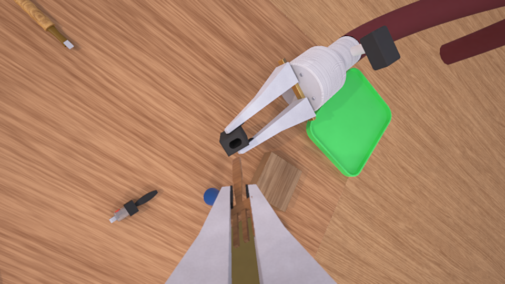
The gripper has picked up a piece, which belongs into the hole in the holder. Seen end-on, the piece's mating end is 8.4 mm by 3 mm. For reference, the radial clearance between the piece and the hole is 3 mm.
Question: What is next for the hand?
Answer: It's lined up and straight, so guide it straight in.
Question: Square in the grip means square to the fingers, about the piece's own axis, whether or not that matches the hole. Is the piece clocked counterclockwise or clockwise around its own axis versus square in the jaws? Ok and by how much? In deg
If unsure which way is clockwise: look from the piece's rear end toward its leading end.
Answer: Can't tell exactly from this view: probably between 14 degrees counterclockwise and 44 degrees counterclockwise. I'd look again from closer, or from another side.
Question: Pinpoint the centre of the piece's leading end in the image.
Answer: (236, 158)
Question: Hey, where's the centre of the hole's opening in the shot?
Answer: (235, 143)
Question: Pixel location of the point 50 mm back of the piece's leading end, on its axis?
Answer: (237, 180)
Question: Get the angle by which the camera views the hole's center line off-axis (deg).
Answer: 15 degrees
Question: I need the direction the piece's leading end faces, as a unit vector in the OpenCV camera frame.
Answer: [-0.06, -0.25, 0.97]
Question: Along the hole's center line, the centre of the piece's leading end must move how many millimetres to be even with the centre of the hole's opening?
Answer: Can't tell exactly from this far: probably 42 to 73 mm. A closer look would settle it.
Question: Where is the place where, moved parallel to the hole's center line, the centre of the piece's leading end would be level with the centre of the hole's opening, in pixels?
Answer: (235, 143)
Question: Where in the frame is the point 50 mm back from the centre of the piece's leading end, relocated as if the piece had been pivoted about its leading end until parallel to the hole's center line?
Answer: (237, 180)
